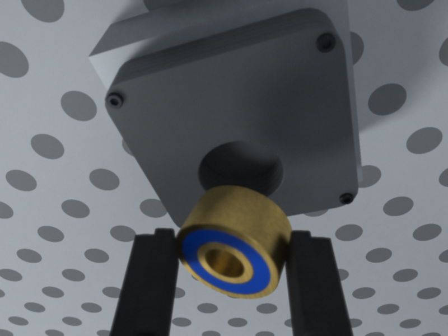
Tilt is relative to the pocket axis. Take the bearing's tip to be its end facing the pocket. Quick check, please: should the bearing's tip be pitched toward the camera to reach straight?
Yes

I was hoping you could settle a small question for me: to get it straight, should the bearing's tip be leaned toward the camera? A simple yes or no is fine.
Yes

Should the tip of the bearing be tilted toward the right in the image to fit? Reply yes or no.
no

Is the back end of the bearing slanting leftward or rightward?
It slants leftward.

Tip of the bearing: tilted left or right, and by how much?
Right by 20°

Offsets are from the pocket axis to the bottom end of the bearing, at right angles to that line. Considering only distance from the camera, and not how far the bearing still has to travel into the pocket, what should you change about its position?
Move it farther from the camera

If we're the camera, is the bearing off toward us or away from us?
toward us

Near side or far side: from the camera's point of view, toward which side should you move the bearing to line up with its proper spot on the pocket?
Far side
